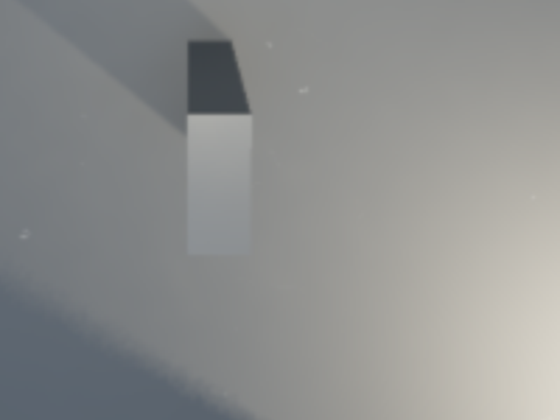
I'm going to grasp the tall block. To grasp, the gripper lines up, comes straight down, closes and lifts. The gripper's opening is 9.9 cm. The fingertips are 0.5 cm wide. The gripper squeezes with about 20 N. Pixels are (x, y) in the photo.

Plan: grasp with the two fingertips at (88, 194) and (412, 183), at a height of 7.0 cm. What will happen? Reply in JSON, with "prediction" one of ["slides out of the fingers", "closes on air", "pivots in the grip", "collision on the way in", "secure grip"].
{"prediction": "secure grip"}
